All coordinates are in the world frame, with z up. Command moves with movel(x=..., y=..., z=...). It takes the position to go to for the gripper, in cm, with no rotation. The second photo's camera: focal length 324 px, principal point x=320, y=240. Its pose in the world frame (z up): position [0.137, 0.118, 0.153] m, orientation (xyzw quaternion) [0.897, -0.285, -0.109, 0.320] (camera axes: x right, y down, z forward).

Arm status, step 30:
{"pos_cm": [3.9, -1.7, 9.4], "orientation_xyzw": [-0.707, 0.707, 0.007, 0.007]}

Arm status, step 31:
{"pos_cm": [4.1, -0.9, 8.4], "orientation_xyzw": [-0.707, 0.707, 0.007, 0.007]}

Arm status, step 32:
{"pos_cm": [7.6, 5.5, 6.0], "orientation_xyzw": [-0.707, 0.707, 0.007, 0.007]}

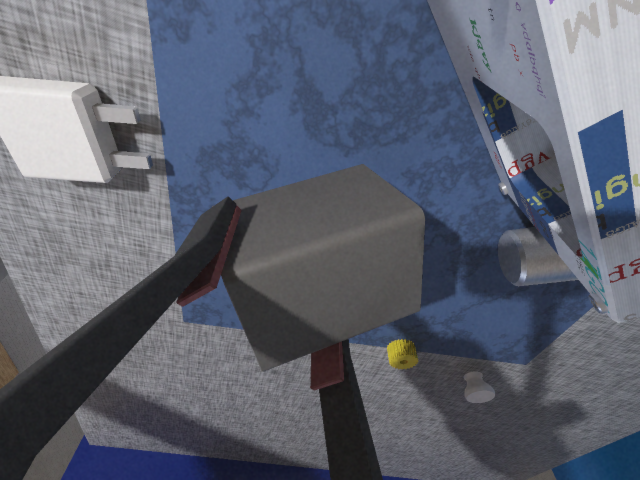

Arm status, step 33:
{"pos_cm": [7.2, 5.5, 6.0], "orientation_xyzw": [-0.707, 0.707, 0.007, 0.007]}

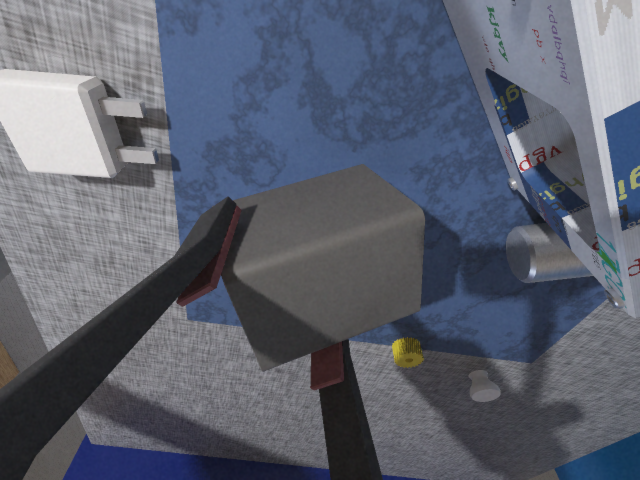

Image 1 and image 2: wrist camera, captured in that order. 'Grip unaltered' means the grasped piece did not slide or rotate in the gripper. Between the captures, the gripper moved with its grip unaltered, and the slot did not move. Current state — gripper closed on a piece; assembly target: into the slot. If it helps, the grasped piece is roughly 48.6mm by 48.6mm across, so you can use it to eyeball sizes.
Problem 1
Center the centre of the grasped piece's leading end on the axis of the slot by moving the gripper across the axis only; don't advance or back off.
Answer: movel(x=7.2, y=5.9, z=6.3)

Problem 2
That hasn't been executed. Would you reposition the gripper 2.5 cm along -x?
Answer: movel(x=4.7, y=5.5, z=6.0)
